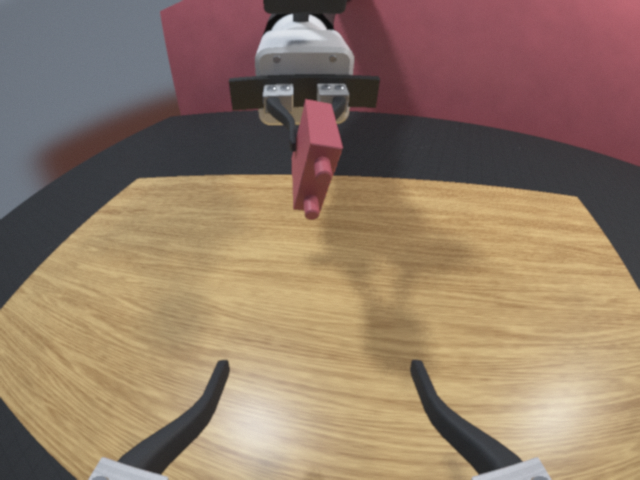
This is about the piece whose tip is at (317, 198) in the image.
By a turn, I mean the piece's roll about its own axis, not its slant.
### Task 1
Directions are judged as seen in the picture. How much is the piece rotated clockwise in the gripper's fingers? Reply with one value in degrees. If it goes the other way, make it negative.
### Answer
12
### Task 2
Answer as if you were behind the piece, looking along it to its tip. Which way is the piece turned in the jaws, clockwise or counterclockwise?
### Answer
counterclockwise
